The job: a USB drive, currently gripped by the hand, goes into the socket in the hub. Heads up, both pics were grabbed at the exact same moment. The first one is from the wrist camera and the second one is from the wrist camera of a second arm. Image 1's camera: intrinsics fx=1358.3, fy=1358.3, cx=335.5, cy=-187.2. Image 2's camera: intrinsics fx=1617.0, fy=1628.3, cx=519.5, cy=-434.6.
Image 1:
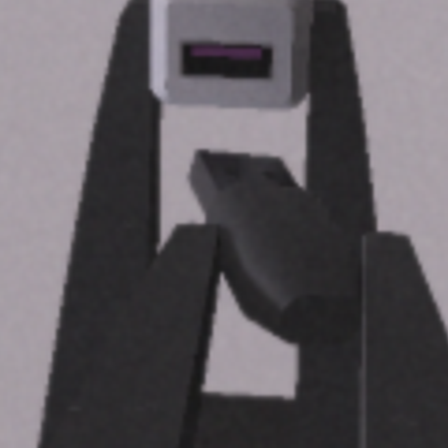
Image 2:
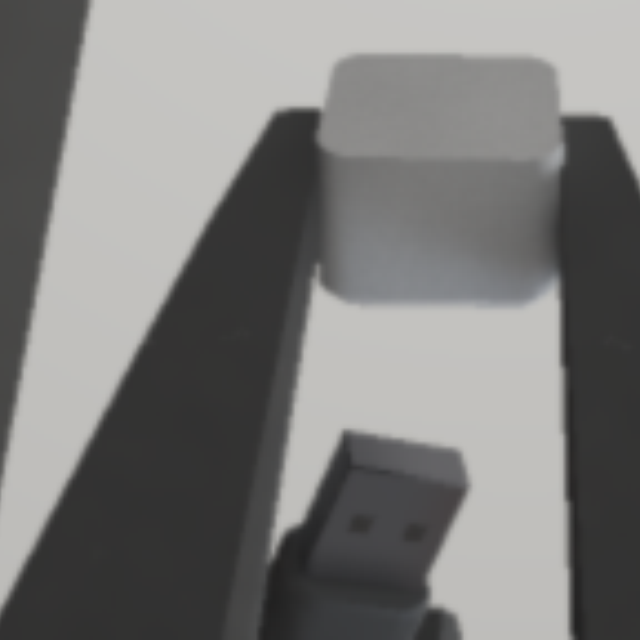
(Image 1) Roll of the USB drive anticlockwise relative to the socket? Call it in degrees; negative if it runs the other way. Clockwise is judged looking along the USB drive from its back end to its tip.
-14.4
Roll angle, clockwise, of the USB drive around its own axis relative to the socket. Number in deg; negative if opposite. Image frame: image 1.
14.4
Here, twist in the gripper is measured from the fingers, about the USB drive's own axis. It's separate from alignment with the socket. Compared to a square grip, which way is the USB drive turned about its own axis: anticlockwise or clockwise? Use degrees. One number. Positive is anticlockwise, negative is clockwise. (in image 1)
-14.5
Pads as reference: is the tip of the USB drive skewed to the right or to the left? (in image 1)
left
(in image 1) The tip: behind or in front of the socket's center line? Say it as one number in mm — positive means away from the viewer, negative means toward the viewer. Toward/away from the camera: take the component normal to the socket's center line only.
8.2
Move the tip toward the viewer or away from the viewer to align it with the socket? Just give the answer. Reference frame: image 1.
toward
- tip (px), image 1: (234, 167)
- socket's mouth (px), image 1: (226, 60)
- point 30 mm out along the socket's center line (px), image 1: (200, 173)
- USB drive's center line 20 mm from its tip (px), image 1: (283, 253)
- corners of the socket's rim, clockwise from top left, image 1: (180, 41), (272, 46), (271, 79), (180, 75)
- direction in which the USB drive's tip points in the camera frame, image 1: [-0.35, -0.26, 0.90]
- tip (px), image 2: (407, 456)
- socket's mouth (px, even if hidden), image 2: (442, 267)
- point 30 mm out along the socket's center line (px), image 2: (437, 546)
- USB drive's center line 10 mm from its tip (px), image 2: (366, 546)
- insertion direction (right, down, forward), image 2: [0.03, -0.98, -0.18]
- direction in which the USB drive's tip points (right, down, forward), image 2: [0.39, -0.91, -0.16]
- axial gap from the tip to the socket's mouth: 13.0 mm
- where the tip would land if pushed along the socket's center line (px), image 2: (409, 326)
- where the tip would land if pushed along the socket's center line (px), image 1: (243, 120)
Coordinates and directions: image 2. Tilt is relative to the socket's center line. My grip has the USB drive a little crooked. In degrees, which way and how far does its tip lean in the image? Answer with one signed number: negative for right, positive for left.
-21.7°
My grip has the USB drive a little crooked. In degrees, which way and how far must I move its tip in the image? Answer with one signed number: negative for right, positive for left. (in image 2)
21.7°
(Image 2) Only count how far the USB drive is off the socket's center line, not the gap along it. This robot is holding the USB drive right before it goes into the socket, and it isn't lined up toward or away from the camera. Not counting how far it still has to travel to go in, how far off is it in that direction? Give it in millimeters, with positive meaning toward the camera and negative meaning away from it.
+8.7 mm
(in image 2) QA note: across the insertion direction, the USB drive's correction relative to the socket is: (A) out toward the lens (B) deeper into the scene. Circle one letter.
B
